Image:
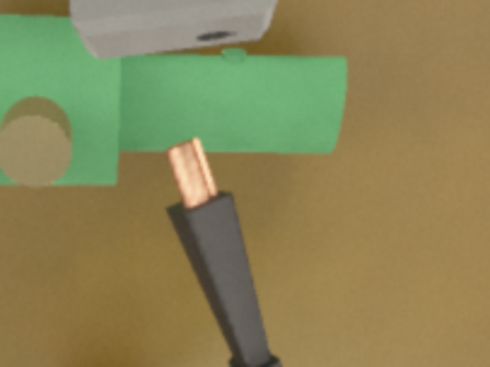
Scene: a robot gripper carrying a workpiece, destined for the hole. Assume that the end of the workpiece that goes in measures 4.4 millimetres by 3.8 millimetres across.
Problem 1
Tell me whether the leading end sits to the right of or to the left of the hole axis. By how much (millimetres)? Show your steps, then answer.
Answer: Leading end at (178, 145), hole at (213, 36)
Gap along the axis ≈ 11.1 mm
Pushed straight in, it lands at (171, 53)
Its miss has a component of 43.4 px to the left
Scale that way ≈ 8.45 px/mm
Offset = 43.4 / 8.45 = 5.1 mm
Final answer: 5.1 mm left
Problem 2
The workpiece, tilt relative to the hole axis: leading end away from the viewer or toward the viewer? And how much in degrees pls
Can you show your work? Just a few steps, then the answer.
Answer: If it were straight, the workpiece would be seen about 84° from end-on
It's seen about 97° from end-on
Its back end leans 97 - 84 = 13° away from the viewer, so its leading end points toward the viewer
Final answer: 13° toward
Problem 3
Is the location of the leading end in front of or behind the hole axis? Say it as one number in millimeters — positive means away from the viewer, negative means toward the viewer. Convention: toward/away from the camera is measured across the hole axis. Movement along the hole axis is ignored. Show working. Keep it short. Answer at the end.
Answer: Leading end at (178, 145), hole at (213, 36)
Gap along the axis ≈ 11.1 mm
Pushed straight in, it lands at (171, 53)
Its miss has a component of 11.9 px away from the viewer
Scale that way ≈ 1.7 px/mm
Offset = 11.9 / 1.7 = 7.0 mm
Final answer: 7.0
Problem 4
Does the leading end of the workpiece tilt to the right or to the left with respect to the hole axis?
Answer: left
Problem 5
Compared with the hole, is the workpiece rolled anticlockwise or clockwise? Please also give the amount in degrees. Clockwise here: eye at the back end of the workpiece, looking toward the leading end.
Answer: Hard to tell from this view: somewhere between 40° clockwise and 7° clockwise. A closer look or another angle would help.
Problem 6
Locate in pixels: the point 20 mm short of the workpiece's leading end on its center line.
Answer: (228, 290)
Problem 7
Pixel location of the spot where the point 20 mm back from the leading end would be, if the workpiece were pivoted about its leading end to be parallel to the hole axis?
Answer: (191, 304)
